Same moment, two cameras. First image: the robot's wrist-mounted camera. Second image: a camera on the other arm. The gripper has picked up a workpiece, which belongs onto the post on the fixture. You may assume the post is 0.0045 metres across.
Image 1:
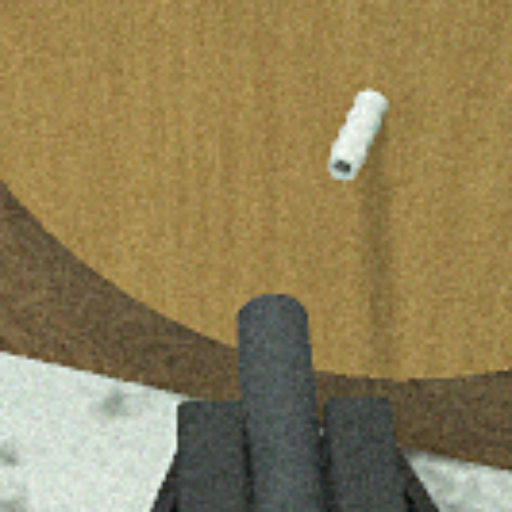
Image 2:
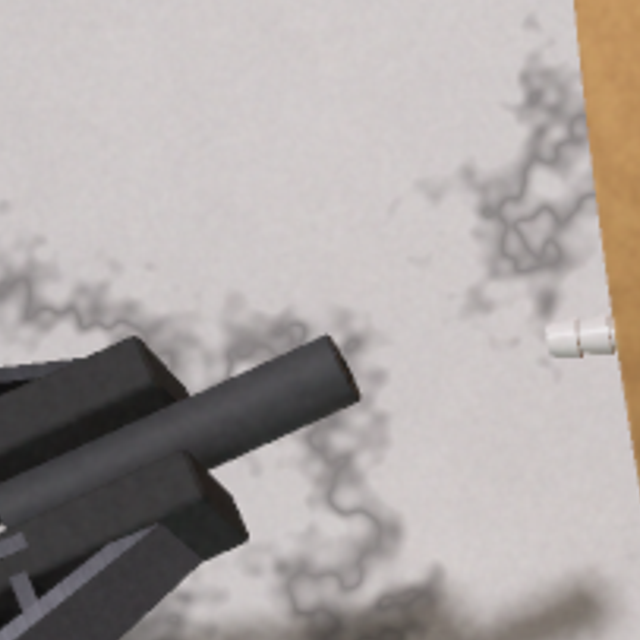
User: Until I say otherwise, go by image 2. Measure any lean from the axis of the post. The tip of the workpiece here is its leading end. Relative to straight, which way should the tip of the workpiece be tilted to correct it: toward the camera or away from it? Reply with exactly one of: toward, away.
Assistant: toward
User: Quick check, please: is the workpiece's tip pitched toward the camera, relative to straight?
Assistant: No
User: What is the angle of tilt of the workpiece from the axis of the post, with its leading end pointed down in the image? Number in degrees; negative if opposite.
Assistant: -18.2
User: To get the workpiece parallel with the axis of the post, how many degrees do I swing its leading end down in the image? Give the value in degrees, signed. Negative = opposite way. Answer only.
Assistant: 18.2
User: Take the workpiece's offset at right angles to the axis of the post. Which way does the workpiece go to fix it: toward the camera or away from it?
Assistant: Toward the camera, 4.6 mm.
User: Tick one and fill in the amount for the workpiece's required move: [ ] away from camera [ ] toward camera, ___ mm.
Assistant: Toward camera, 4.6 mm
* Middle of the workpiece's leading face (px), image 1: (271, 318)
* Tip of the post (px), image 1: (342, 168)
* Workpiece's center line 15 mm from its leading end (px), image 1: (279, 412)
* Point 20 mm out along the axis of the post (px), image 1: (297, 268)
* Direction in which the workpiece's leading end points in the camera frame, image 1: [-0.01, -0.74, 0.67]
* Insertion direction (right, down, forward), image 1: [0.33, -0.70, 0.63]
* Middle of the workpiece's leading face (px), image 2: (345, 367)
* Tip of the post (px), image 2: (549, 341)
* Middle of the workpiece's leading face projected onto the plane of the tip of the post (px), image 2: (555, 345)
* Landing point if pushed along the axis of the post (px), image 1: (328, 194)
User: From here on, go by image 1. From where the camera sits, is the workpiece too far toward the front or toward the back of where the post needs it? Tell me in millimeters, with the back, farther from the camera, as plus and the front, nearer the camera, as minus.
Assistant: +4.6 mm
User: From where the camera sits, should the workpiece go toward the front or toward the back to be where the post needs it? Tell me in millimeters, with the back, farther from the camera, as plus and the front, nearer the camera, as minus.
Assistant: -4.6 mm
